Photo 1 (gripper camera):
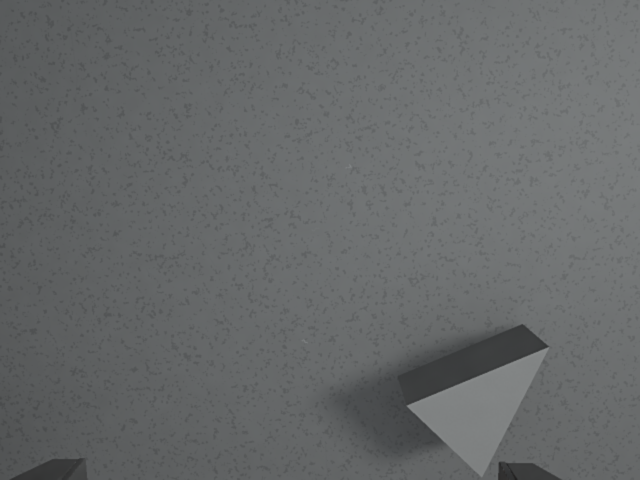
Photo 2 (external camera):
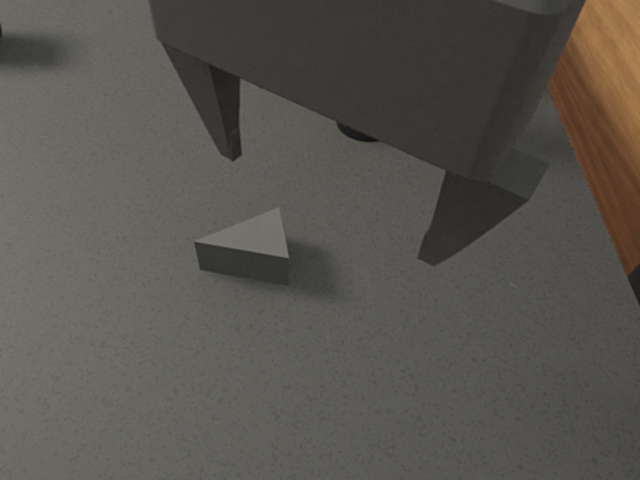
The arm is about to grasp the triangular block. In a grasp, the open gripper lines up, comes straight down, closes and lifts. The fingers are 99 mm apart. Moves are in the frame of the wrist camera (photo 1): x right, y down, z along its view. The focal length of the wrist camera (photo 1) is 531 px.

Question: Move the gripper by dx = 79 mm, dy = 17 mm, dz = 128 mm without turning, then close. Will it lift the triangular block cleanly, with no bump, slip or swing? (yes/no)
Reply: yes
